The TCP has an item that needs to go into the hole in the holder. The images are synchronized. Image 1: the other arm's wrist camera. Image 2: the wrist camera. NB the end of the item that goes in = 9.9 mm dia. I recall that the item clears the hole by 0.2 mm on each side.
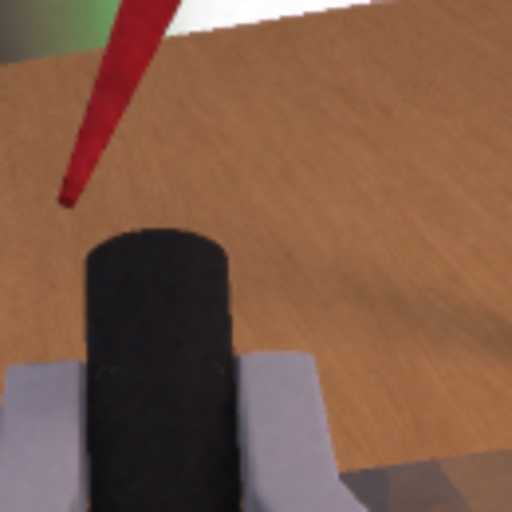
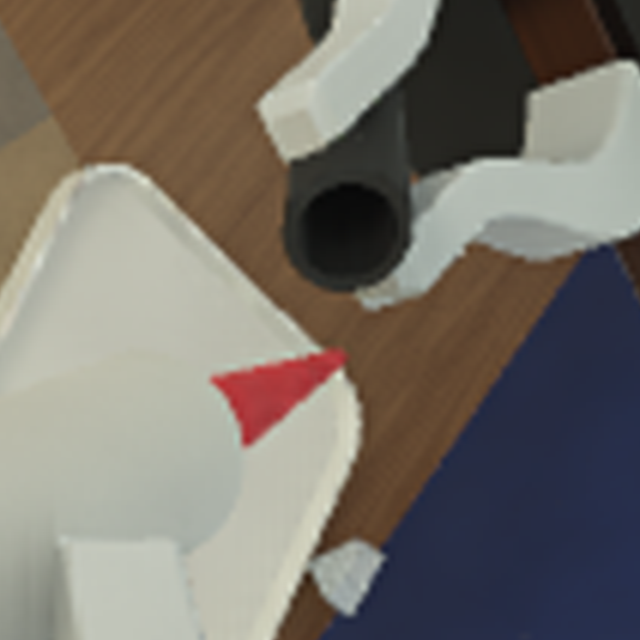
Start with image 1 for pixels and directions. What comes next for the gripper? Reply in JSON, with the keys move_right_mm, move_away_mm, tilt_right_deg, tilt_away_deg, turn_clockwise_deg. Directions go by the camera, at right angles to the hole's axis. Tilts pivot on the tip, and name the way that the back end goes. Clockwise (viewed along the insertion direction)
{"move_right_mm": 8.7, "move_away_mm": -5.9, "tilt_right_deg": -19, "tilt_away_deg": -8, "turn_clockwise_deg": 0}
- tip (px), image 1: (66, 202)
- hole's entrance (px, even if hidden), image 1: (156, 260)
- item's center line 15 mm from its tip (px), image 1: (110, 95)
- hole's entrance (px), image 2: (347, 231)
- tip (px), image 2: (337, 358)
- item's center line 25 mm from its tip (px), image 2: (260, 397)
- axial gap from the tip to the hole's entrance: 10 mm
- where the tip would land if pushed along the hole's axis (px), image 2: (338, 325)
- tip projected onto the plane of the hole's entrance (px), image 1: (67, 288)
